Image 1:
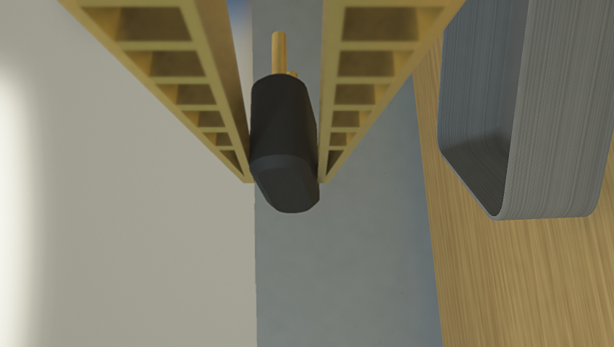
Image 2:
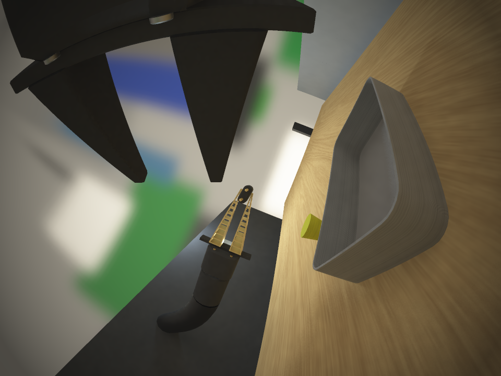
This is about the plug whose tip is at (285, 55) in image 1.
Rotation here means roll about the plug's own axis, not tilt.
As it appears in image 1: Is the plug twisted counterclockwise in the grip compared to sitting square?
Yes
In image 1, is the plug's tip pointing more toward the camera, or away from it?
Away
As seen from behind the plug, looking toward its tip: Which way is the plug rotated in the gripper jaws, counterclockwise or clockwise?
Counterclockwise
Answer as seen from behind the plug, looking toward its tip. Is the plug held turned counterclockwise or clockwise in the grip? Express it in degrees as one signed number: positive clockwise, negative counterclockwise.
-9
